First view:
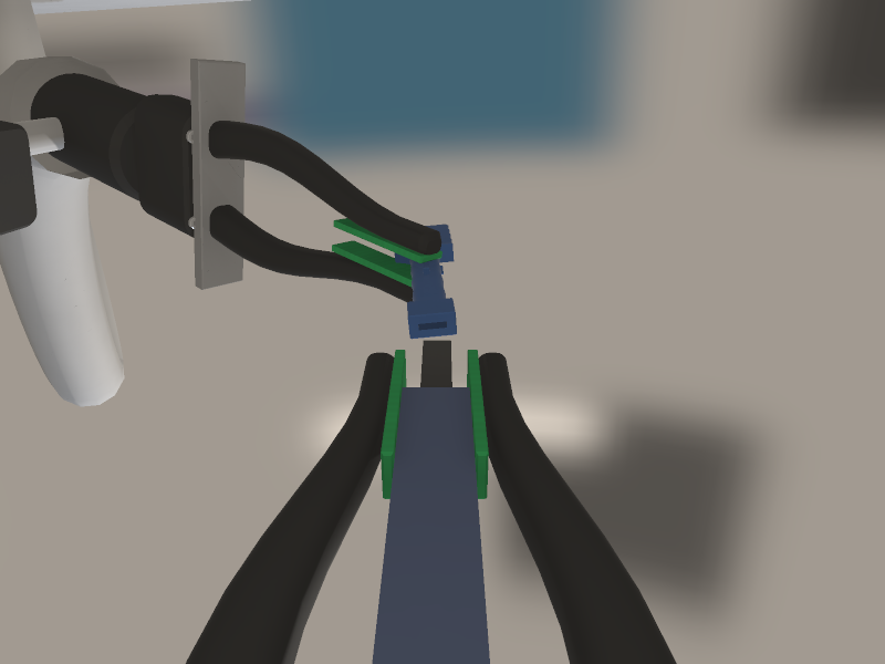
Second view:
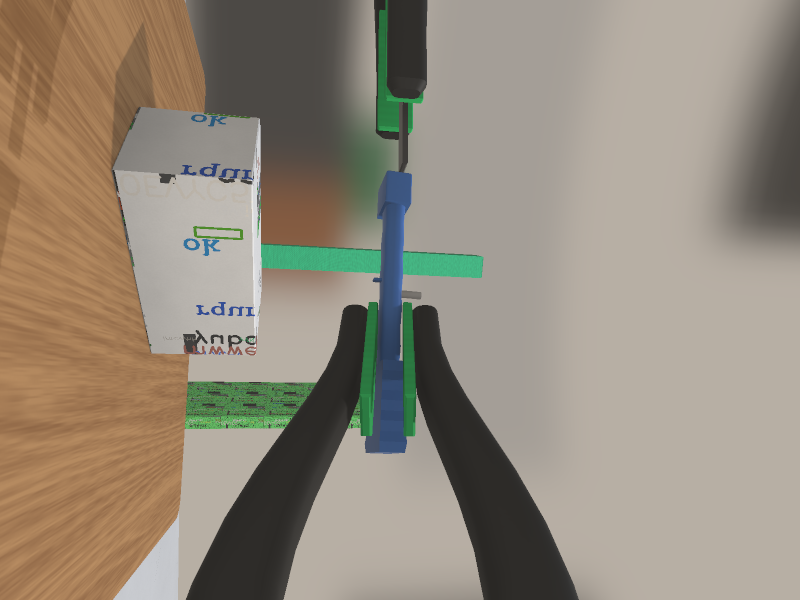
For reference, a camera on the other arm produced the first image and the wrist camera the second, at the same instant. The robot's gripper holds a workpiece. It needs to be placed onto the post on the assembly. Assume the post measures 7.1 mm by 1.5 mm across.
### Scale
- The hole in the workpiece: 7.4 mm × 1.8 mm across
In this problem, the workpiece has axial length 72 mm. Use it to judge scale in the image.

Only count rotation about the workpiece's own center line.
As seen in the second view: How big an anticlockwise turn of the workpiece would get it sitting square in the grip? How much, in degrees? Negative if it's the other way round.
12.6
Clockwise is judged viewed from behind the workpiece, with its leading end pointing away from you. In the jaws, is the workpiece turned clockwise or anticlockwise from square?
clockwise
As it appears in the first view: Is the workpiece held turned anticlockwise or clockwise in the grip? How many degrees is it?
anticlockwise, 12.6°
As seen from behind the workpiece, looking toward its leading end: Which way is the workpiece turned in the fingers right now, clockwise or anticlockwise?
clockwise
